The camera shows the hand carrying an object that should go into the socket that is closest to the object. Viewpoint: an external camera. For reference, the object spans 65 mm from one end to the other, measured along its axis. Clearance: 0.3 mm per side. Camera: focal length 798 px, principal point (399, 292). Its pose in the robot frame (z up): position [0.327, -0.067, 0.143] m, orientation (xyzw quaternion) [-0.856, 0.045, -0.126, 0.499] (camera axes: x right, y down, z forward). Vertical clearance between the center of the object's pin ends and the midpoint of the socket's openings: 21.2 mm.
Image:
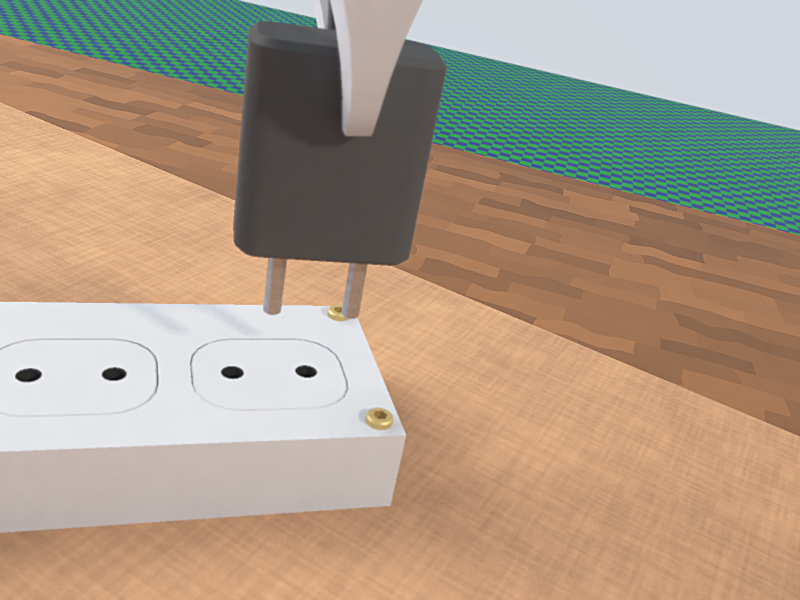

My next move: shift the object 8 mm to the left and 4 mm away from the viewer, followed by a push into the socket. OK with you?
Not yet. Twist the object 4° anticlockwise, as seen from its top. Then make that move, and guide it straight in.
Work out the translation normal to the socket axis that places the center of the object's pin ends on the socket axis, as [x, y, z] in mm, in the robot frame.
[-7.7, 5.3, 0.0]
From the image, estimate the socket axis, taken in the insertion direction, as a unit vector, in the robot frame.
[0.00, 0.00, -1.00]
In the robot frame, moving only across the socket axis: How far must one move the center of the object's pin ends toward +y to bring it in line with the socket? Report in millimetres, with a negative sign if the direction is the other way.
5
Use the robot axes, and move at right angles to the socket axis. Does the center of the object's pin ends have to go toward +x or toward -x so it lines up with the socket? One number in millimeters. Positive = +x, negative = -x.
-8
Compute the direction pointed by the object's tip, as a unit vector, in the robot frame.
[0.00, 0.00, -1.00]
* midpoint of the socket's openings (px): (269, 371)
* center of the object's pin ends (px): (311, 313)
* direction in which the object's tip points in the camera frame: [-0.17, 0.87, 0.47]
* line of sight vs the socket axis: 55°
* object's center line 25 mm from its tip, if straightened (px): (324, 219)
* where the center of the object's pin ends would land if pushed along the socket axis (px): (301, 384)
